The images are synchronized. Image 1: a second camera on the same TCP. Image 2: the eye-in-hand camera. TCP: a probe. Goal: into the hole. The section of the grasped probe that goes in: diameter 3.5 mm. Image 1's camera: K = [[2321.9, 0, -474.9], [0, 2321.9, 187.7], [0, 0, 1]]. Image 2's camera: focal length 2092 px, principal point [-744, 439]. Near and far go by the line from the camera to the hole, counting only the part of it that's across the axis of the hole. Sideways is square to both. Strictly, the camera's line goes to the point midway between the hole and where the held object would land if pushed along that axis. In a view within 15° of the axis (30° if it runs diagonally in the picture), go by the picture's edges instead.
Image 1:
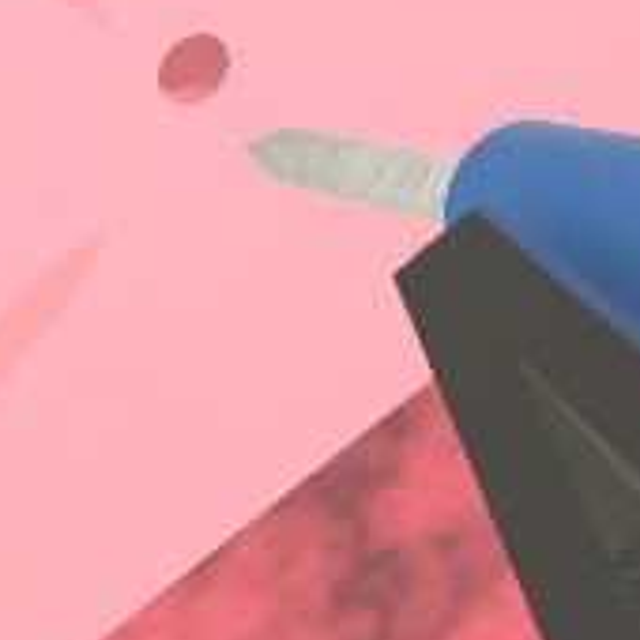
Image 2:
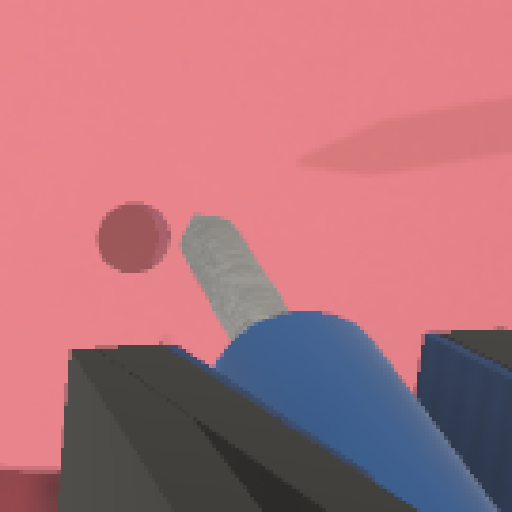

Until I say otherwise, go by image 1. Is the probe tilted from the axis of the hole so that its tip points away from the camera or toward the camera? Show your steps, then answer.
Tip at [248, 146]
30 mm back along its center line: [520, 207]
If it were straight, that would be at [548, 398]
The difference has a component of 123.4 px toward the camera
At about 14.72 px/mm, that's 123.4 / 14.72 = 8.4 mm
Its back end leans asin(8.4 / 30) = 16° that way, so its tip points away from the camera
Answer: Away
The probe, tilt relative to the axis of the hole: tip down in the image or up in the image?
Down
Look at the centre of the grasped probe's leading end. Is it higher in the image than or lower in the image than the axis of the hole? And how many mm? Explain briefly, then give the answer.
Tip at [248, 146], hole at [193, 69]
Gap along the axis ≈ 7.9 mm
Pushed straight in, it lands at [187, 95]
Its miss has a component of 23.8 px down in the image
Scale that way ≈ 15.95 px/mm
Offset = 23.8 / 15.95 = 1.5 mm
Answer: Lower, 1.5 mm
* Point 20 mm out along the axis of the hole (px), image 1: [363, 208]
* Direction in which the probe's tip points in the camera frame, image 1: [-0.14, -0.12, 0.98]
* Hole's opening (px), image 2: [133, 238]
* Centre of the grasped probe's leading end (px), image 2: [195, 218]
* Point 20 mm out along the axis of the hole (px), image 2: [247, 235]
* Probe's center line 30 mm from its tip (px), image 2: [294, 383]
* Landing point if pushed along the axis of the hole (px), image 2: [153, 220]
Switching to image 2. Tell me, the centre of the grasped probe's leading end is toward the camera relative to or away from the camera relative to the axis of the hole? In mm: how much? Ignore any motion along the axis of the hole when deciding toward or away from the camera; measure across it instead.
Away, 1.4 mm
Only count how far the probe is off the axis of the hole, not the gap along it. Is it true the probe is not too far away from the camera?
No
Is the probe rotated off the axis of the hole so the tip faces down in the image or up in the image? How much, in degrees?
Up, 18°
